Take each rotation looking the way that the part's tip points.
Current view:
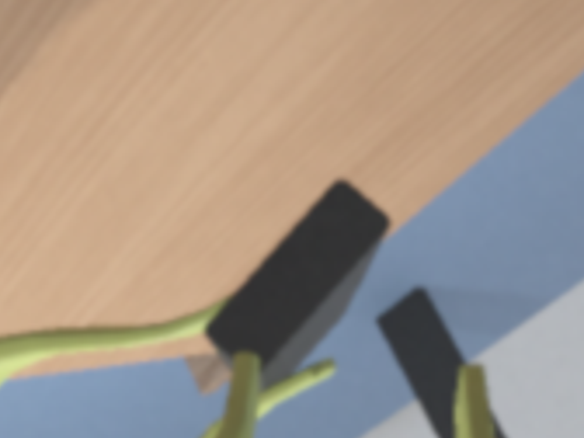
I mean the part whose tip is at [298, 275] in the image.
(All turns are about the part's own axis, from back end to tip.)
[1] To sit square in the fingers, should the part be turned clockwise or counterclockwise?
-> counterclockwise
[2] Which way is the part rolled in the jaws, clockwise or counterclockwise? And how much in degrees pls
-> clockwise, 22°
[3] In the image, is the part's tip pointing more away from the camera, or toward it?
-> toward
